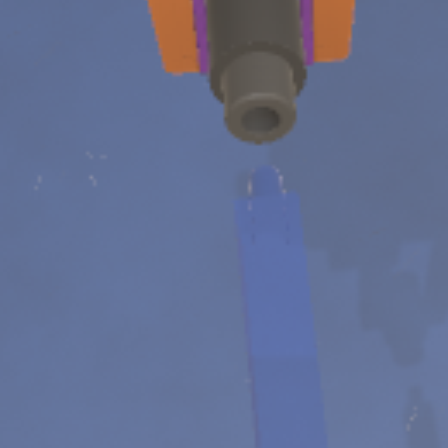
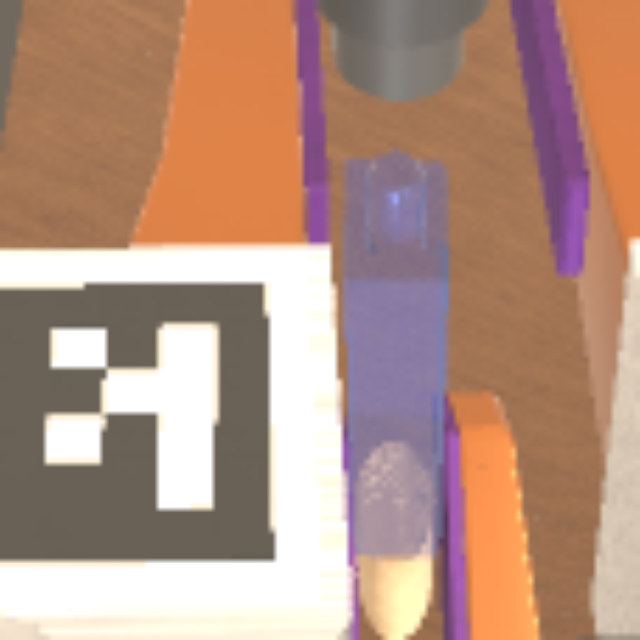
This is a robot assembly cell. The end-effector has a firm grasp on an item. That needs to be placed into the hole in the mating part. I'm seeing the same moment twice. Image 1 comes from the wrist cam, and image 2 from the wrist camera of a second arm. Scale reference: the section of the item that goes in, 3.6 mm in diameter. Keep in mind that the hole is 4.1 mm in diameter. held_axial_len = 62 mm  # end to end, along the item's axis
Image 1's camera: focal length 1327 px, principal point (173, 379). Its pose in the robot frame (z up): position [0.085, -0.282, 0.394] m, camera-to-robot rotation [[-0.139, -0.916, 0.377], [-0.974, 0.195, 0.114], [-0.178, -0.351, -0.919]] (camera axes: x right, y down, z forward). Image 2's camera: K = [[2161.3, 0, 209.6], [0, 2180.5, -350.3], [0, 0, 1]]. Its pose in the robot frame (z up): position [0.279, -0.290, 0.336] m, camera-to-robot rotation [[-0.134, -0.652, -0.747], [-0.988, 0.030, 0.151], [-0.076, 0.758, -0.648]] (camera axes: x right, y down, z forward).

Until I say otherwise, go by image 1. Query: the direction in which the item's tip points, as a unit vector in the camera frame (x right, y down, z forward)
[-0.06, -0.90, 0.44]
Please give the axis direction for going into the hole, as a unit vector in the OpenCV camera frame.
[-0.02, -0.83, 0.55]
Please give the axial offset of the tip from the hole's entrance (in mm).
9 mm
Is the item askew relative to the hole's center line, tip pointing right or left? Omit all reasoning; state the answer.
left
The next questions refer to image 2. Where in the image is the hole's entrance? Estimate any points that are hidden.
(397, 55)
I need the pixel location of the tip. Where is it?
(395, 171)
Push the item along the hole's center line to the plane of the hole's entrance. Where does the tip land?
(398, 73)
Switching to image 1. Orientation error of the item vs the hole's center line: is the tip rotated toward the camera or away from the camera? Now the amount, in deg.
toward, 7.4°
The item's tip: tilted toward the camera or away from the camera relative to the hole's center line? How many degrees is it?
toward, 7.4°
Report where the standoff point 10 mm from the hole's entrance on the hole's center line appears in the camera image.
(265, 190)
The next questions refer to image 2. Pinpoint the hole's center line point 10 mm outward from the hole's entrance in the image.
(394, 164)
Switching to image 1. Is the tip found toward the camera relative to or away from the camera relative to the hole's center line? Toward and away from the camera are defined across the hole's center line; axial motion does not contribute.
toward
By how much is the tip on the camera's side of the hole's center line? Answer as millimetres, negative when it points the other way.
1
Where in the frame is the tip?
(264, 173)
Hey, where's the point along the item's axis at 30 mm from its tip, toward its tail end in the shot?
(292, 436)
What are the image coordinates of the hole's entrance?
(260, 121)
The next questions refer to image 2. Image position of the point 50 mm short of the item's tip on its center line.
(394, 520)
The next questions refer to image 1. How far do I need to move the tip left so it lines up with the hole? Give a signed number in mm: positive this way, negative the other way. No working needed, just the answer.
0
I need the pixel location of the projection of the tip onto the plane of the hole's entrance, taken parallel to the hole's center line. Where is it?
(260, 112)
